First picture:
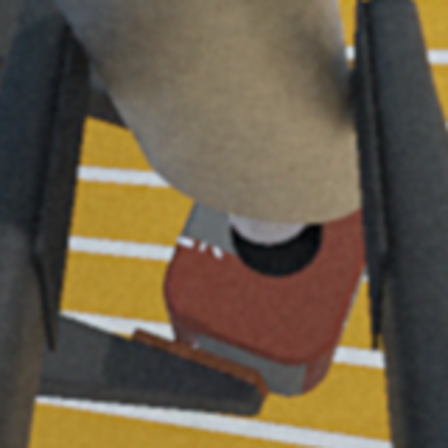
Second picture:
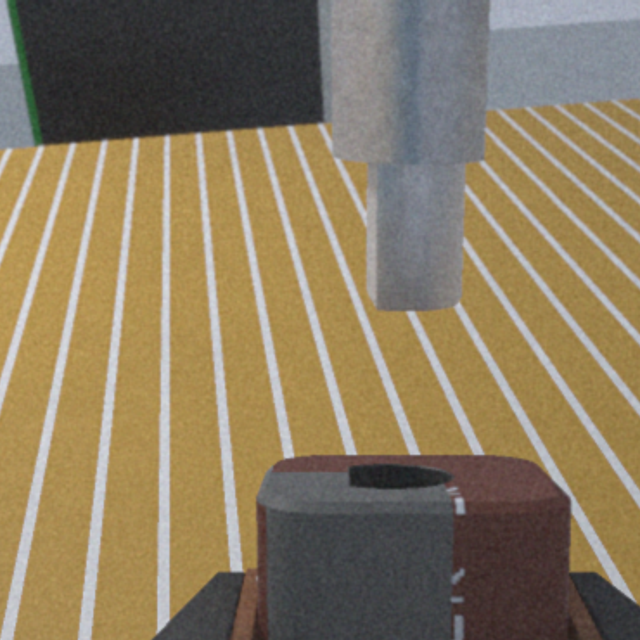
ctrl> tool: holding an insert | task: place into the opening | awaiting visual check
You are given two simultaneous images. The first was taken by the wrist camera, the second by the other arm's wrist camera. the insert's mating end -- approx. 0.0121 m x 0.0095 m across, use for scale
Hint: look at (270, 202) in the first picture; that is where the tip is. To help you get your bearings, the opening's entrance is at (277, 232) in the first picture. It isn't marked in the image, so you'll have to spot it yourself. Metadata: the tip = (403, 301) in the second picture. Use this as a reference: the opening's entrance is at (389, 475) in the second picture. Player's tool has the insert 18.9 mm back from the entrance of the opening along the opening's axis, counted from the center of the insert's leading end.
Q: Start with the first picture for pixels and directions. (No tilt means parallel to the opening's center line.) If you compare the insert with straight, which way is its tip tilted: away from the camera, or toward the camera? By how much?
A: Toward the camera, 3 degrees
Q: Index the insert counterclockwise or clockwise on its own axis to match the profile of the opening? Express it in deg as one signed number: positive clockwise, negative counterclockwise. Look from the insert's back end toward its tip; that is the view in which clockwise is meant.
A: 4
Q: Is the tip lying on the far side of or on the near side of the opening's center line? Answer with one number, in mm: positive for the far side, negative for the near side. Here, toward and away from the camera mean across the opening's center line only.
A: -1.1
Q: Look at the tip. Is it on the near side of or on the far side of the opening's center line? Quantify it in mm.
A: Near side, 1.1 mm
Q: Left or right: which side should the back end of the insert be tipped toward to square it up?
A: Right
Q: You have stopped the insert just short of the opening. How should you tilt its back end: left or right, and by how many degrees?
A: Right, 8°
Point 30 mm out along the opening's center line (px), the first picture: (279, 171)
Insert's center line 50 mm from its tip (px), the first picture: (211, 48)
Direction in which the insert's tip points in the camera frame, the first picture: [0.14, 0.42, 0.90]
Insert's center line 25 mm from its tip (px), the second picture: (407, 50)
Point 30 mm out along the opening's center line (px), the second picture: (391, 195)
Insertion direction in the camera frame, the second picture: [0.00, 0.99, 0.15]
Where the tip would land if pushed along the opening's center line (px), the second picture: (402, 477)
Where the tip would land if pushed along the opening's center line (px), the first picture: (269, 238)
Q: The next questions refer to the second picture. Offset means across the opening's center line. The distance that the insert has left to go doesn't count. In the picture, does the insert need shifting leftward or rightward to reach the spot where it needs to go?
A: It needs shifting leftward.
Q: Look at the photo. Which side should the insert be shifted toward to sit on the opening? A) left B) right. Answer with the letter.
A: A
